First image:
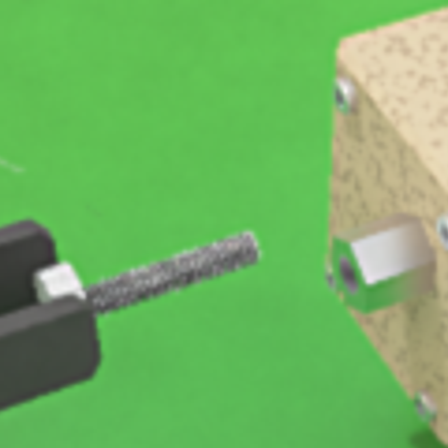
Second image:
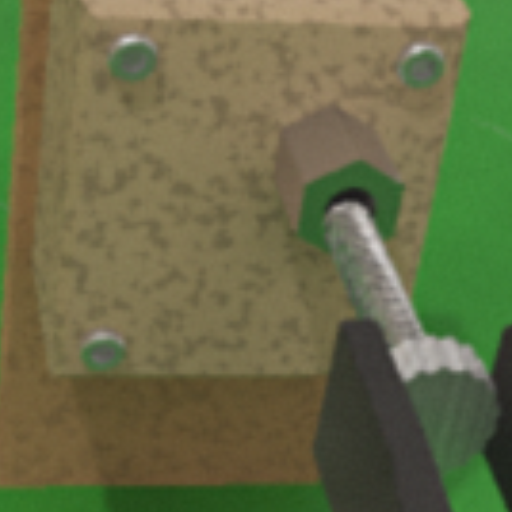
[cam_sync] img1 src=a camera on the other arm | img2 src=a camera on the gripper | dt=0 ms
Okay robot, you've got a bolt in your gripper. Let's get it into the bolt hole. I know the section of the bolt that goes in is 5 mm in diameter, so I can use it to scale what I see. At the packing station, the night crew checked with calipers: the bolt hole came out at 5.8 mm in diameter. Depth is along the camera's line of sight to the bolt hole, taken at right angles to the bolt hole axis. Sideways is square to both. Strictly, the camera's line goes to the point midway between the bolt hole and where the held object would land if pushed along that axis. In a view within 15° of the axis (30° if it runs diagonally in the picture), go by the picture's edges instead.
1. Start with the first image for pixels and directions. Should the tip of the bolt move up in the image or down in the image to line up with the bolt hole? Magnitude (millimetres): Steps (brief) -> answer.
Tip at (253, 247), bolt hole at (348, 275)
Gap along the axis ≈ 13.0 mm
Pushed straight in, it lands at (334, 219)
Its miss has a component of 57.2 px up in the image
Scale that way ≈ 7.03 px/mm
Offset = 57.2 / 7.03 = 8.1 mm
Answer: 8.1 mm down

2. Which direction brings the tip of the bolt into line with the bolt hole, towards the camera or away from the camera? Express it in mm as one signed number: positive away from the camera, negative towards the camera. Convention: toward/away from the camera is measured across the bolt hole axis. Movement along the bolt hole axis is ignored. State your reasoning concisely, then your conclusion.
The first image: tip at (253, 247), bolt hole at (348, 275)
The second image: tip at (346, 224), bolt hole at (350, 210)
Let g be the gap along the axis, d the offset away from the first image's camera, and s the offset downward in the first image
s ≈ -8.1 mm
In the first image it looks 11.5 mm out along the axis: 0.93 g + 0.36 d + 0.01 s = 11.5
In the second image it looks -0.9 mm across the axis (right is positive): -0.95 d + 0.31 s = -0.9
Solving: g = 13.1 mm, d = -1.7 mm
Answer: 1.7

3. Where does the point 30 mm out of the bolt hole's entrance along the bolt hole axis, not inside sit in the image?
(160, 341)

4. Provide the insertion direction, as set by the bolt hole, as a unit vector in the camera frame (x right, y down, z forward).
[0.88, -0.37, 0.28]

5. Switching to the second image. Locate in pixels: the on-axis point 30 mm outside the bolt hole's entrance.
(428, 388)

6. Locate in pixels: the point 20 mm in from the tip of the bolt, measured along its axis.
(400, 350)

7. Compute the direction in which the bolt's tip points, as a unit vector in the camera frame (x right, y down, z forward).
[0.00, -0.59, 0.81]

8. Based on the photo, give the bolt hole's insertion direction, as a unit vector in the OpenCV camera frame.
[0.00, -0.59, 0.81]

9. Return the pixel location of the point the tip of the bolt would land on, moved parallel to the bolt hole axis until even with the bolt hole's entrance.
(315, 154)
